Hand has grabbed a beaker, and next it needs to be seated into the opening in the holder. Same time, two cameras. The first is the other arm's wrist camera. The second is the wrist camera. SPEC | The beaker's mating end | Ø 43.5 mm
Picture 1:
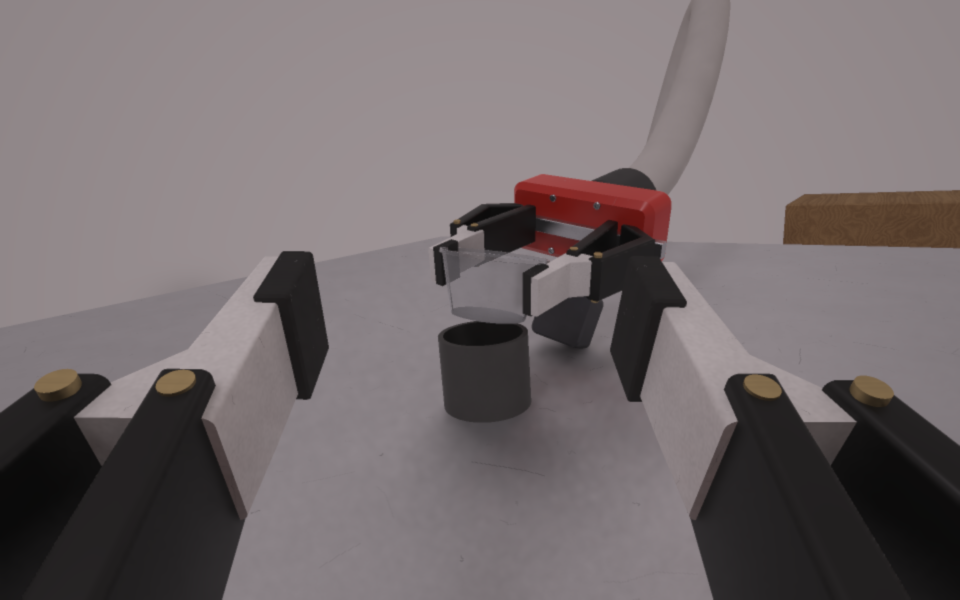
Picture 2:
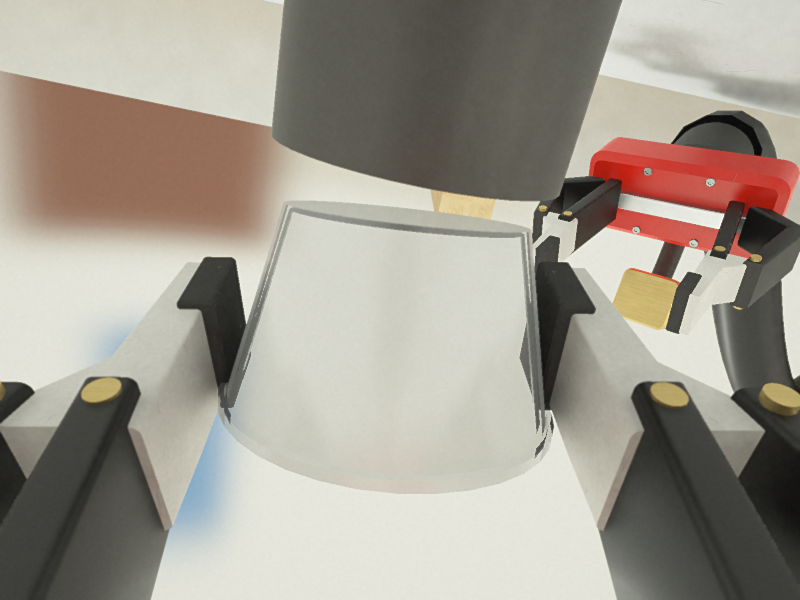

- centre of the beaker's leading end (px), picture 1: [487, 315]
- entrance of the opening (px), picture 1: [482, 332]
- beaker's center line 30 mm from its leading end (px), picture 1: [493, 263]
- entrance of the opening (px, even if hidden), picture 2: [417, 159]
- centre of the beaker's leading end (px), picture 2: [407, 214]
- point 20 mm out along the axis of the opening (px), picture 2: [395, 261]
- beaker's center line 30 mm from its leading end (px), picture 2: [390, 371]
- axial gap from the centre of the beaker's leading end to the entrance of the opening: 9.0 mm
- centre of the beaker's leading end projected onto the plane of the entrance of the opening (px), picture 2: [418, 164]
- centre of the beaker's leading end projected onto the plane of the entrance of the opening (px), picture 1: [488, 330]
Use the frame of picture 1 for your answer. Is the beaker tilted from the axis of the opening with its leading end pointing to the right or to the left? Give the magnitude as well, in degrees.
left, 10°
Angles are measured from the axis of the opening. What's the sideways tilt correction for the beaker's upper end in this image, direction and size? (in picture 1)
Left, 10°
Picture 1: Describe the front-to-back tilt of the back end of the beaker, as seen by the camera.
Leaning away from the camera
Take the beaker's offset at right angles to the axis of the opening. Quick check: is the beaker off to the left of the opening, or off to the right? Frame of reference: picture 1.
It's off to the right.
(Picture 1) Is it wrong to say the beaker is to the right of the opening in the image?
No
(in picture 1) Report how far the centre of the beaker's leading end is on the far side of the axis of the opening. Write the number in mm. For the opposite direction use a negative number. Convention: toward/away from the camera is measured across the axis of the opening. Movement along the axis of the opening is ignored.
+4.4
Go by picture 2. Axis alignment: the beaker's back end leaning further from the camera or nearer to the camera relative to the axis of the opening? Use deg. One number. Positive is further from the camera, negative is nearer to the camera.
-10
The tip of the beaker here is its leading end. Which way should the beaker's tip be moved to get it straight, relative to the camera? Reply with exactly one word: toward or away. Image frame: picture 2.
toward
